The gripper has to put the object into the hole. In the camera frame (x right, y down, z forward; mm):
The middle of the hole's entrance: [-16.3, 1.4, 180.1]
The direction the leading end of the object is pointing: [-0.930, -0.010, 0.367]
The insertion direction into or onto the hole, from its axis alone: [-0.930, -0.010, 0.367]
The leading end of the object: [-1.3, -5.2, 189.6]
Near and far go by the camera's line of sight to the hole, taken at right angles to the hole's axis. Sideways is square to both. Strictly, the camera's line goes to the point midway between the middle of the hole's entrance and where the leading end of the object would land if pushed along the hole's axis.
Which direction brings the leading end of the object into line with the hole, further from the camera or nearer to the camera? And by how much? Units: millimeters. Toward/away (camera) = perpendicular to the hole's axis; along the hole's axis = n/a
14.4 mm nearer
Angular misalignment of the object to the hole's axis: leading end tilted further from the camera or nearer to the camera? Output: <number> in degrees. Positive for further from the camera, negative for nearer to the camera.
0
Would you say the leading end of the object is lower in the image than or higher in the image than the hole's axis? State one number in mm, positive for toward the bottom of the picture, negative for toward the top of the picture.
-6.5
